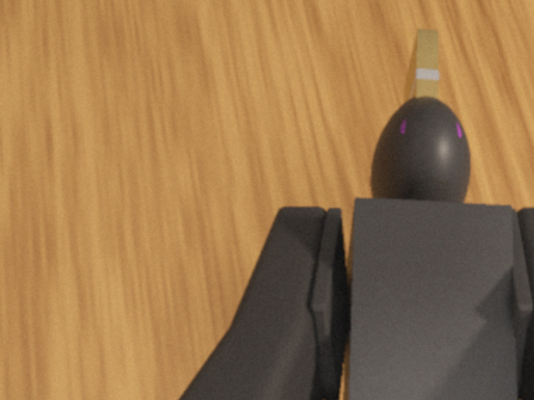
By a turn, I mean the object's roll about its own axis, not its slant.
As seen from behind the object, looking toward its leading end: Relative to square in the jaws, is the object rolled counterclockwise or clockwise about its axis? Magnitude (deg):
8° clockwise
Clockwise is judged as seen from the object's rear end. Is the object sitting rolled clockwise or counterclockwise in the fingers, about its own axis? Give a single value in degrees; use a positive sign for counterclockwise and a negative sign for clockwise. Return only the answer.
-8
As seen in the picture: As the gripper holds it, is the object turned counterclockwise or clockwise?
Clockwise
